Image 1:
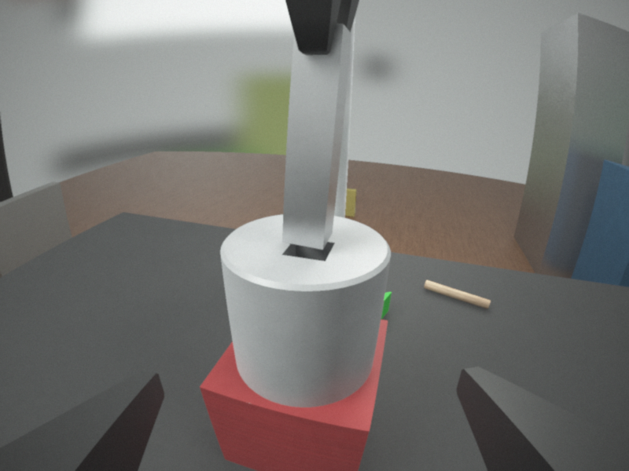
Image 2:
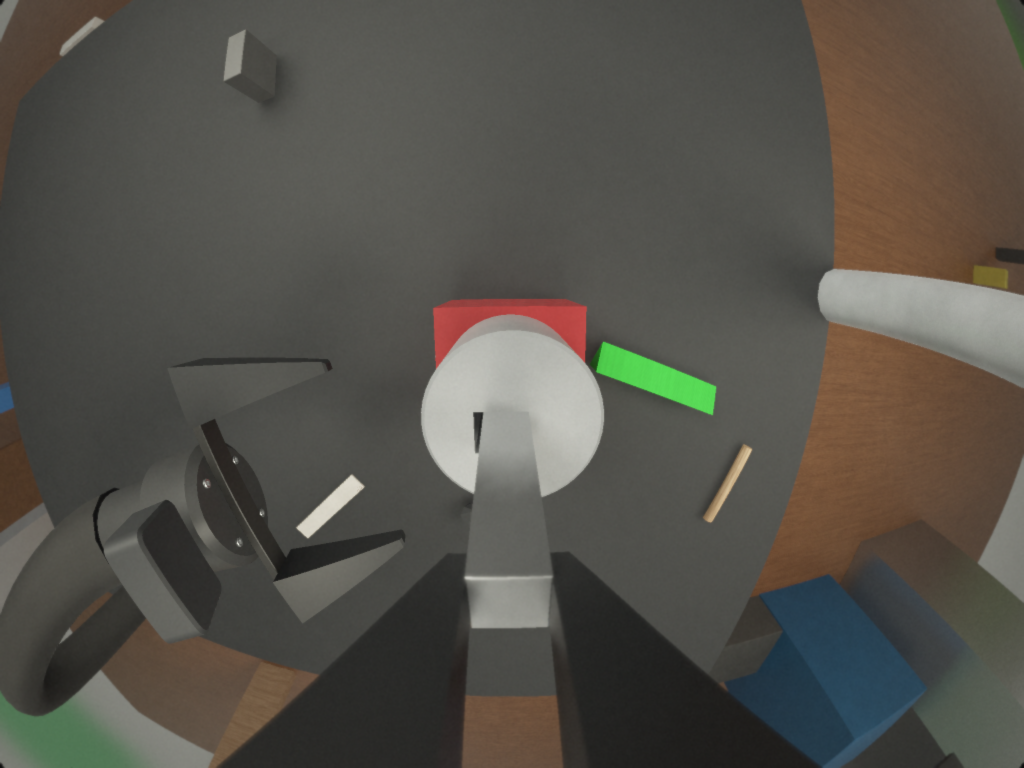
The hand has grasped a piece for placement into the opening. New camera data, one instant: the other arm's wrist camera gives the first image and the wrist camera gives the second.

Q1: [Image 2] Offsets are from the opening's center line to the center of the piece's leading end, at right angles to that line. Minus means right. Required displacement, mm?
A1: 4 mm
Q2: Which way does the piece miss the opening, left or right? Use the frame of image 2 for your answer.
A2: right
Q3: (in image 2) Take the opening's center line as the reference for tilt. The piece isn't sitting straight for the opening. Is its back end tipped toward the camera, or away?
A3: Away
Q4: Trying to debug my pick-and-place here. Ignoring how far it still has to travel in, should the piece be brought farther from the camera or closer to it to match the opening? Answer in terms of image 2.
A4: Farther
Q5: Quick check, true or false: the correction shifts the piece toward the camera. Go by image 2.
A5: False
